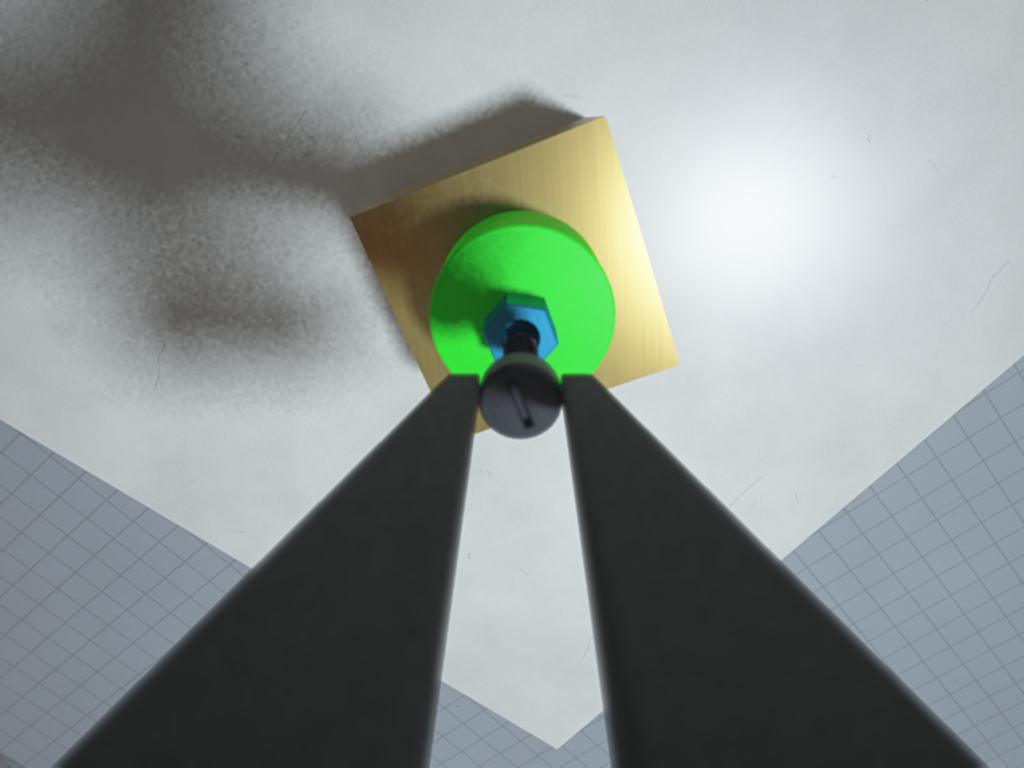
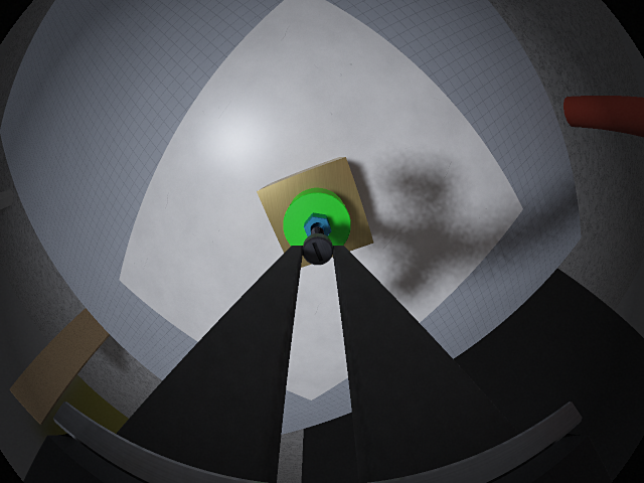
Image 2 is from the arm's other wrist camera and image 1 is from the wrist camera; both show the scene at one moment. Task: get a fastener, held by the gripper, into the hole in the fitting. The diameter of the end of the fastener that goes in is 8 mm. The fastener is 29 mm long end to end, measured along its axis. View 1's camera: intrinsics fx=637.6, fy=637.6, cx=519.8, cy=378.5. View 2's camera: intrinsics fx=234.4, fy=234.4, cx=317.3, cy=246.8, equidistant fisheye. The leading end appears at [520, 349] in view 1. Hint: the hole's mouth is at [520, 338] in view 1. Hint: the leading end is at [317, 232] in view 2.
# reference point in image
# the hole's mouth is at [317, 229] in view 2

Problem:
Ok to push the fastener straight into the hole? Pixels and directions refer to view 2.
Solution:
Yes. It's lined up and straight, so guide it straight in.
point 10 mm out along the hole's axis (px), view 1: [520, 352]
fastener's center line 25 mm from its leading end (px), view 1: [520, 393]
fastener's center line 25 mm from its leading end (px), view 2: [317, 248]
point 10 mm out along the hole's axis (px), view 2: [317, 234]
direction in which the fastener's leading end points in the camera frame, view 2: [0.00, -0.38, 0.93]
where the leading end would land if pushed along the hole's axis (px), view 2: [317, 229]
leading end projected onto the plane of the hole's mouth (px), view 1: [520, 339]
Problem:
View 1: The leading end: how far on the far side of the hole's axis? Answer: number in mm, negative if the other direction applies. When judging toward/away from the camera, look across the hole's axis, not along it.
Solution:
0.2
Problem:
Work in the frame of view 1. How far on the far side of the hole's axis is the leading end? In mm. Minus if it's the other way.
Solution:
0.2
